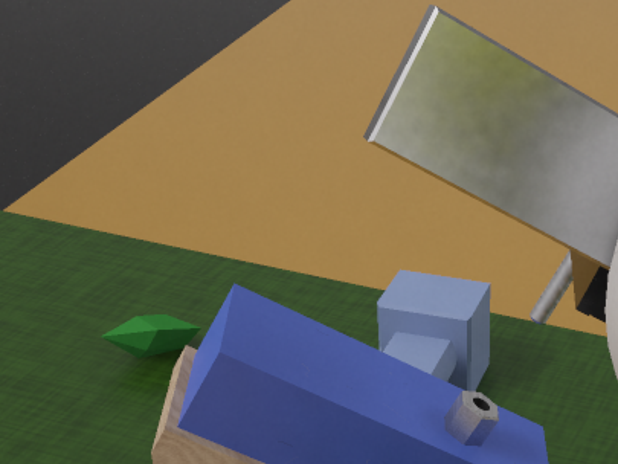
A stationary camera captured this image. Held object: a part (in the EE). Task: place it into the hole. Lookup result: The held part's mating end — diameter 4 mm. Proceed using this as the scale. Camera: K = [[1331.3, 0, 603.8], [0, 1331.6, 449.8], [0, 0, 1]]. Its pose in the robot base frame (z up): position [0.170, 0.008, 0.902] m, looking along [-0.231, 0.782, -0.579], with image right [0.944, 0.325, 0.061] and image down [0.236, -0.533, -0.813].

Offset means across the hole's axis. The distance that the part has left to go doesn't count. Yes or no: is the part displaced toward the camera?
No
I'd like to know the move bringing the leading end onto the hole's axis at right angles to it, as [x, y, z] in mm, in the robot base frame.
[0.7, -1.7, 0.1]
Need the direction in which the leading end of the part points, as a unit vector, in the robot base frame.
[-0.39, -0.32, -0.86]
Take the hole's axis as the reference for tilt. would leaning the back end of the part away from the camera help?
no
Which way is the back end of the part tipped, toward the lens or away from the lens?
Away from the lens
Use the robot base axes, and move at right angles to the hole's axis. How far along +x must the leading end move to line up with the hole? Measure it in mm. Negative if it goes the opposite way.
1
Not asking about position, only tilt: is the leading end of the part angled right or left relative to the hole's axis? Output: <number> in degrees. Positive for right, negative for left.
2.4
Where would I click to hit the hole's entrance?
(481, 404)
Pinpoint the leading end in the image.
(536, 320)
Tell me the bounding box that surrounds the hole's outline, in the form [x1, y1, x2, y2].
[472, 397, 489, 411]
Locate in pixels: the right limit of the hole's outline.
(489, 409)
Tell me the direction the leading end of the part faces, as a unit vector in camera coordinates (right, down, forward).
[-0.53, 0.78, 0.34]
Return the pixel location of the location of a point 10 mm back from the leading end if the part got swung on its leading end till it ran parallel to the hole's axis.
(560, 284)
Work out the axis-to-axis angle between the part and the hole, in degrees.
6.5
